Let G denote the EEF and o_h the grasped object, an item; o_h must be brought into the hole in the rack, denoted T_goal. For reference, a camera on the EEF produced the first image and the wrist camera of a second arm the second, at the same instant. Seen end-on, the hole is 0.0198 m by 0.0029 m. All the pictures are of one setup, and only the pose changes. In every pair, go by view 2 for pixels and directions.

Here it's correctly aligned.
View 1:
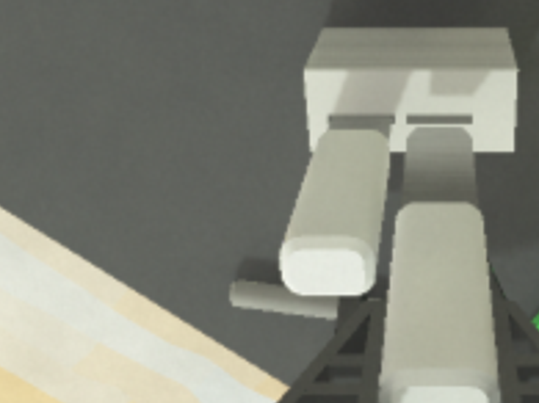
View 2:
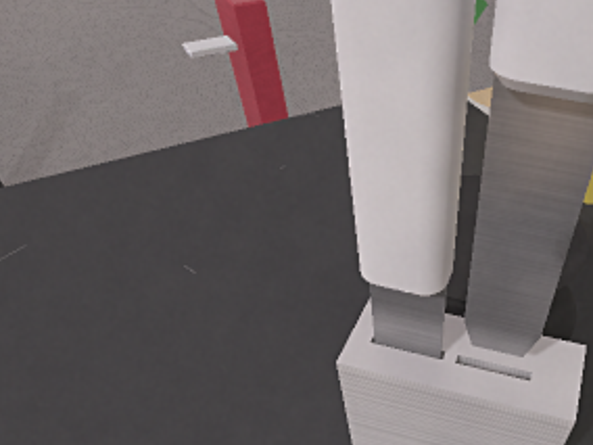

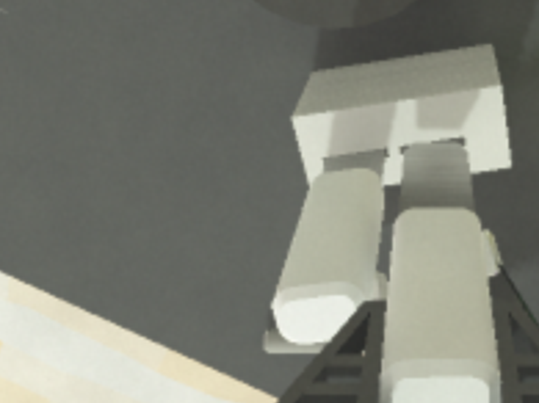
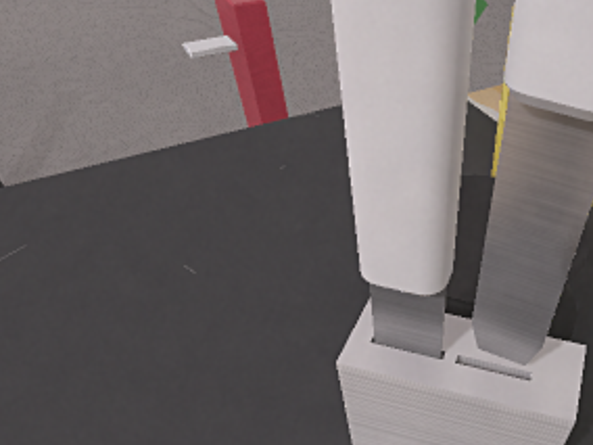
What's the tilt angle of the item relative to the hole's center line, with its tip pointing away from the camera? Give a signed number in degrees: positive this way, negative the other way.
-2
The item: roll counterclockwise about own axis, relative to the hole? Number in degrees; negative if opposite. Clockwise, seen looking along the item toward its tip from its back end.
-9
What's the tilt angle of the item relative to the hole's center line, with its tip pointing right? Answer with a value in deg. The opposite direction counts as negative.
-1
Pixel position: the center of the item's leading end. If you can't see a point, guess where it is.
(501, 356)
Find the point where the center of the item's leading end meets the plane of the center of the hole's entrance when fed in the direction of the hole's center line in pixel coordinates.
(499, 363)
